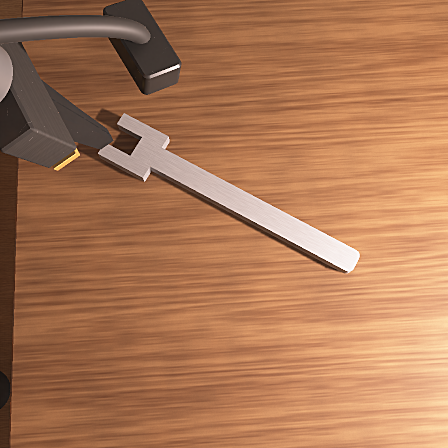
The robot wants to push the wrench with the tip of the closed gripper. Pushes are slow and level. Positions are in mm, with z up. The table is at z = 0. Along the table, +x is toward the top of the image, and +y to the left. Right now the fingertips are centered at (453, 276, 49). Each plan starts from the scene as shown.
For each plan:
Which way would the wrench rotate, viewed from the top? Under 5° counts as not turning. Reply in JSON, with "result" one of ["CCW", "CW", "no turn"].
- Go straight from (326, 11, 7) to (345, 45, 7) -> {"result": "no turn"}
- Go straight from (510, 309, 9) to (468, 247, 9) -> {"result": "no turn"}
